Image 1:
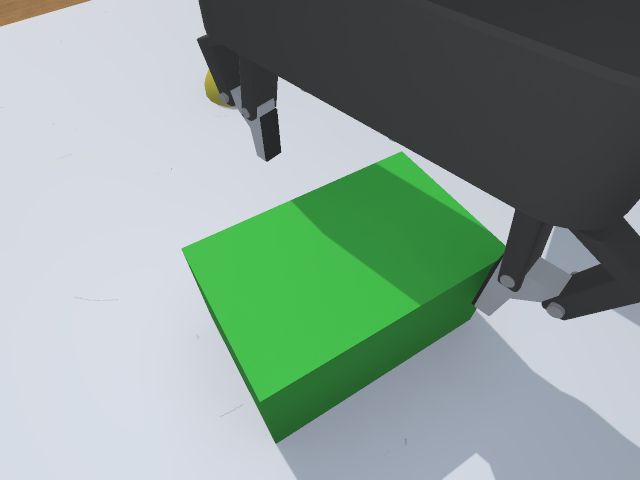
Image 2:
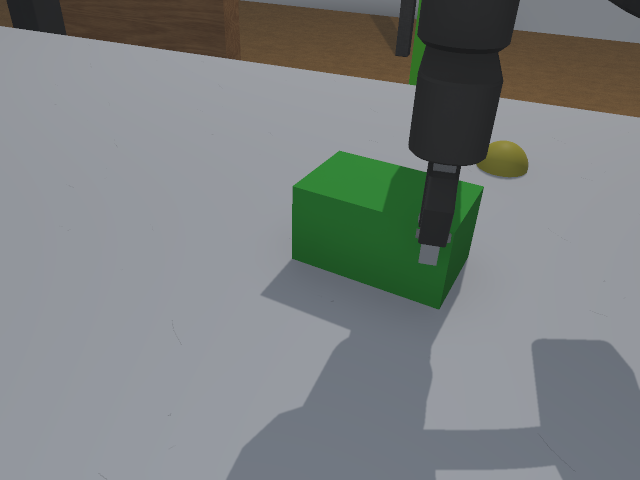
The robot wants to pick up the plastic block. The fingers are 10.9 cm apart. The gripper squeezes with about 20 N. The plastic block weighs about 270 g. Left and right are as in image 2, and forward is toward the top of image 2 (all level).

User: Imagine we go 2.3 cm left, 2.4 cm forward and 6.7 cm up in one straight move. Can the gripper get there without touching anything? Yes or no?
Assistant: No
